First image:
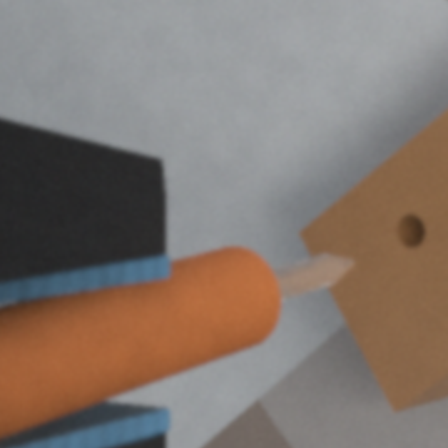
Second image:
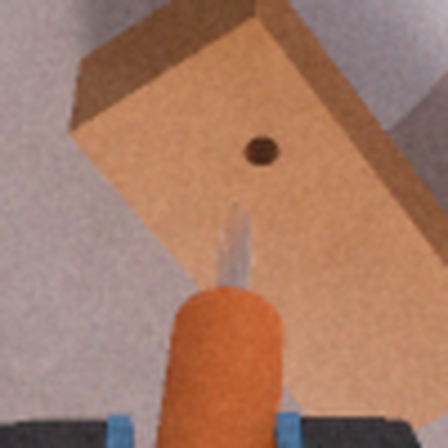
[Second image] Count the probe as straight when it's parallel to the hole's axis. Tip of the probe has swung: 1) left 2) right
2
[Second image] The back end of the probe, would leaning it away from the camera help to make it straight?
No
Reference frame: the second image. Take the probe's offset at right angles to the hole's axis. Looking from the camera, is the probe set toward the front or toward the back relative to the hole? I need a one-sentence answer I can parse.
It is set toward the front.
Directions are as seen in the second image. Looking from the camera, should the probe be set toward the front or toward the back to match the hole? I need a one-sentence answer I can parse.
It should be set toward the back.
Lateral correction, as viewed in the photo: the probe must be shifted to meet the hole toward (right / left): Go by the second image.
Right
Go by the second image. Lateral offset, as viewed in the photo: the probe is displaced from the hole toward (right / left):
Left
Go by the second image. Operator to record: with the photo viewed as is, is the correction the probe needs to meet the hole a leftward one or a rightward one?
Rightward
